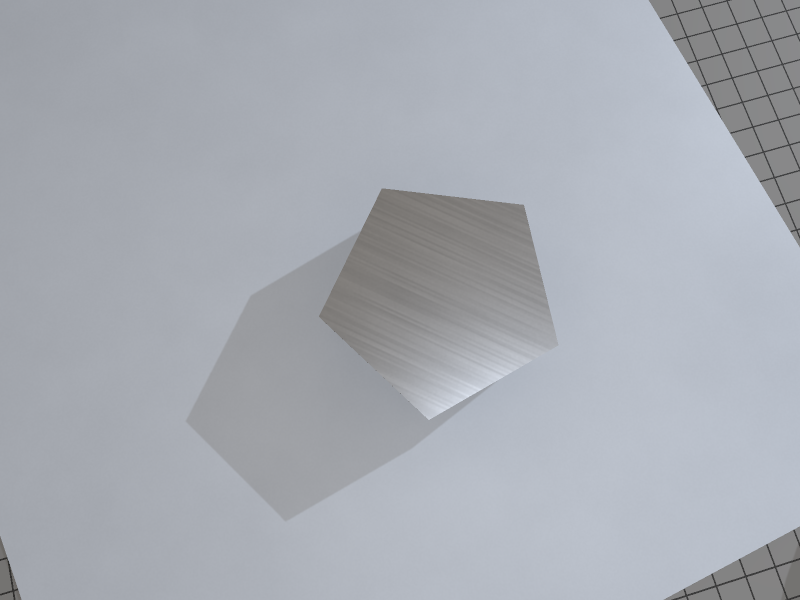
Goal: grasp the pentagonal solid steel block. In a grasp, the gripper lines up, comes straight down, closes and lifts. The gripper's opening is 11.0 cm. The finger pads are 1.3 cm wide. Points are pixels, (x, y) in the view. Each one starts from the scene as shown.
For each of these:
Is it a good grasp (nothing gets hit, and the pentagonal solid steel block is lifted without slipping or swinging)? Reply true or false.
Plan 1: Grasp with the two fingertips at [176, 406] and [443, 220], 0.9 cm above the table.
false
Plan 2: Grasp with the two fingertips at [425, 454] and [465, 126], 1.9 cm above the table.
true
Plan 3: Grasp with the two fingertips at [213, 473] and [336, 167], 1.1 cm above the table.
false
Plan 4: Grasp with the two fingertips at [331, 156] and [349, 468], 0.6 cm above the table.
false
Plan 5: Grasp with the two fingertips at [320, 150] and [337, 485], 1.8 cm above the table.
false
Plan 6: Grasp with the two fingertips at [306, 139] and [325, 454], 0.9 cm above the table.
false
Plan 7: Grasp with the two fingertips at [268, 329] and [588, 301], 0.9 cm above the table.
true
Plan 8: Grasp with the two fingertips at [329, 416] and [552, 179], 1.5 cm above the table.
true
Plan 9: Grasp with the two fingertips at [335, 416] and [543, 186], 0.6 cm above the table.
true
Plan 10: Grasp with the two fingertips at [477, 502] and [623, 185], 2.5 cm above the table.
false
